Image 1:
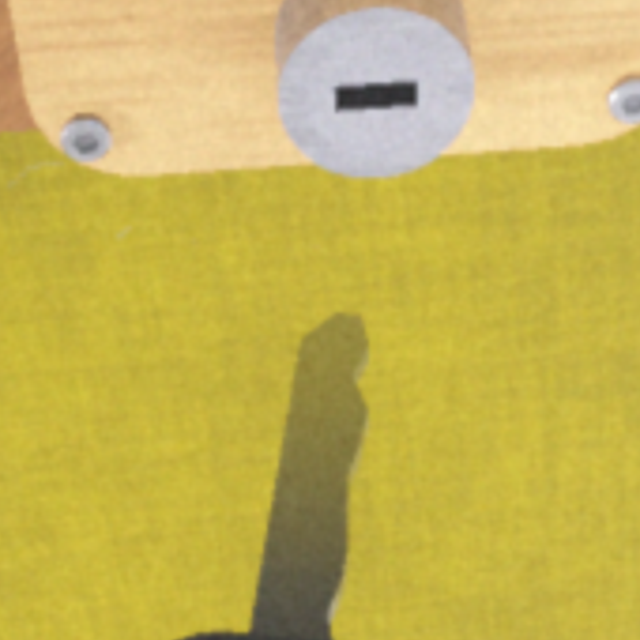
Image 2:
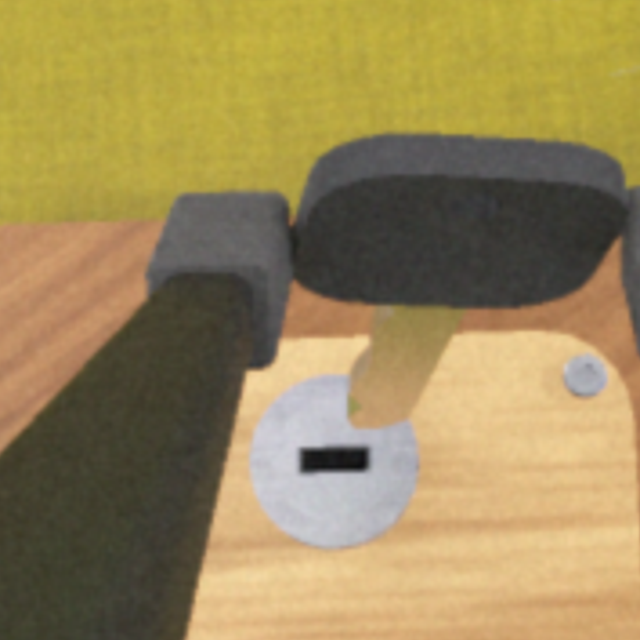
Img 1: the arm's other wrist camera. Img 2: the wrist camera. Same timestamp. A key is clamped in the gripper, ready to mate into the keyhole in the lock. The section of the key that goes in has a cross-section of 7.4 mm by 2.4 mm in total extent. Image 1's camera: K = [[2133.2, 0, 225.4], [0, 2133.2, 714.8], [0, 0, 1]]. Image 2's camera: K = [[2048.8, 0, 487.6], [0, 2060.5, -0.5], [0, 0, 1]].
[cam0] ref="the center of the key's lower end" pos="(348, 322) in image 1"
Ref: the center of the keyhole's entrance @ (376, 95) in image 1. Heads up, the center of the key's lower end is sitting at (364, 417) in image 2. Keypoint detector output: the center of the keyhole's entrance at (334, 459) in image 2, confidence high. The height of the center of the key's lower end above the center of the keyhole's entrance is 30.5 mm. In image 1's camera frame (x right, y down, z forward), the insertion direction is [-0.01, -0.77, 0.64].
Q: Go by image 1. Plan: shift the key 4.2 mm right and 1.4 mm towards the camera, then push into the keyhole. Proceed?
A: No. Tilt the key's rear end 11.5 degrees right and 13.5 degrees towards the camera, pivoting on its leading end. Then make that move, and push it straight in.
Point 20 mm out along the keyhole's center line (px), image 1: (388, 228)
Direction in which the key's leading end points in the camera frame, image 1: [0.16, -0.90, 0.42]
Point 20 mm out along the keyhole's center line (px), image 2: (326, 444)
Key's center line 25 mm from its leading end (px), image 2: (411, 319)
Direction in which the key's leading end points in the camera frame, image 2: [-0.21, 0.51, 0.83]
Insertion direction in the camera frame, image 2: [-0.03, 0.29, 0.96]
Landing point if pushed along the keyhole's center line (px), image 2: (371, 443)
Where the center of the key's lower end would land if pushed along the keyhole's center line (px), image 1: (333, 112)
